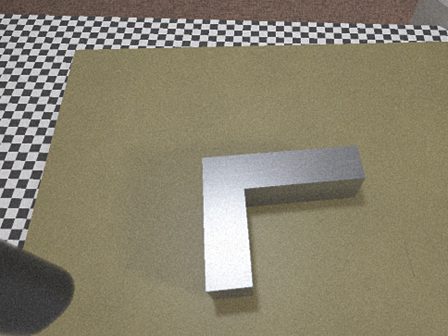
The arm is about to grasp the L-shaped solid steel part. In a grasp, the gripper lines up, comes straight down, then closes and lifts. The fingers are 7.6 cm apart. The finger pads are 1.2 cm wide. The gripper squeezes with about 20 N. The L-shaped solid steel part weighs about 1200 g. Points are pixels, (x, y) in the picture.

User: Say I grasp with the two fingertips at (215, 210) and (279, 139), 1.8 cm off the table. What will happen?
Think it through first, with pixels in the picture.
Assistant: Way in: a finger hits the L-shaped solid steel part at (204, 203).
Answer: A finger hits the L-shaped solid steel part on the way in.
